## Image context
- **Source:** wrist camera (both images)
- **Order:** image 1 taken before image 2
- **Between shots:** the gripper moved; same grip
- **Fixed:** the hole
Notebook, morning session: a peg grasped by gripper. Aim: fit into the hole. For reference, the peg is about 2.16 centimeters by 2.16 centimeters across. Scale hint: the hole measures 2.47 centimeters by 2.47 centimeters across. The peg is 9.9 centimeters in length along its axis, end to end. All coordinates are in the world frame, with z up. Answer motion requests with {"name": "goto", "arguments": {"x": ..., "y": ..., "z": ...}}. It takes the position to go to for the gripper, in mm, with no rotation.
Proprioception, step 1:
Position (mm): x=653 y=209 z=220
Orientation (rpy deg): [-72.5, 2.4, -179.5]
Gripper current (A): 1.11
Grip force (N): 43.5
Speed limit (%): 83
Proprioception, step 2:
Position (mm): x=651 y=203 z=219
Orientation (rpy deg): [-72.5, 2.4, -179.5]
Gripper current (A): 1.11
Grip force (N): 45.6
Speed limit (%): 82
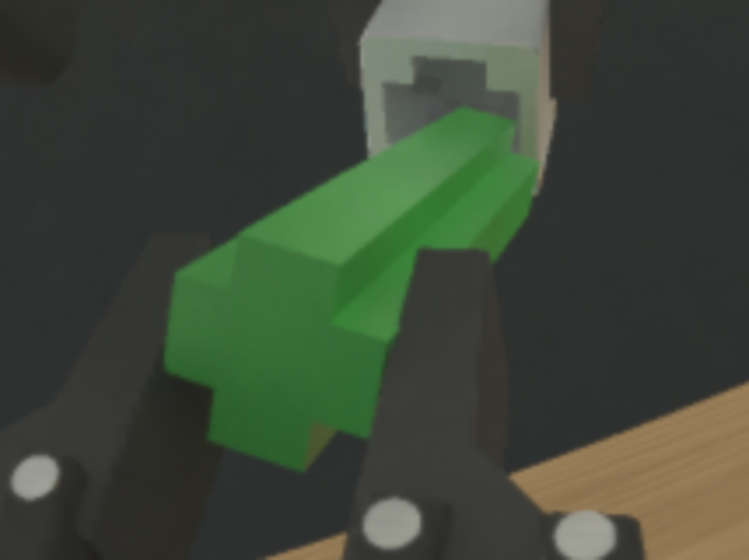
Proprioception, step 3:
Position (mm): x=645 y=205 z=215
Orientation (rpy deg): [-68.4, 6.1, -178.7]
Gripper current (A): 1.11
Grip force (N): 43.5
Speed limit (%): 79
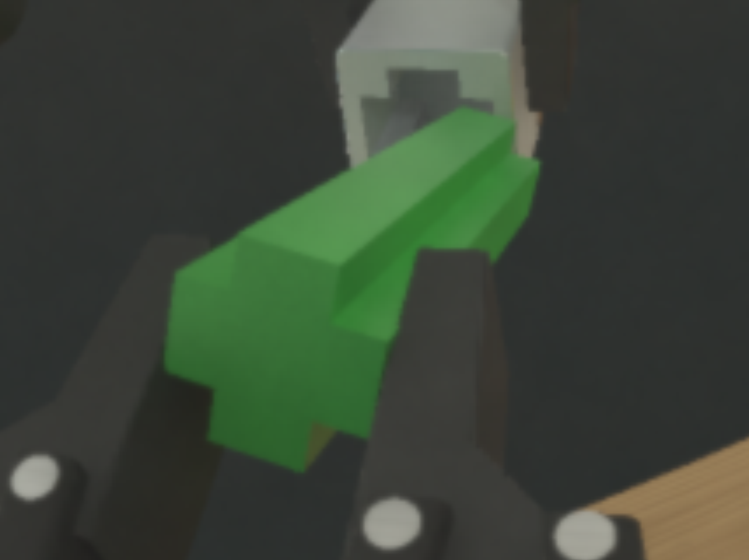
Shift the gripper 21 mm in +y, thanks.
{"name": "goto", "arguments": {"x": 645, "y": 226, "z": 215}}
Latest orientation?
[-68.4, 6.1, -178.7]
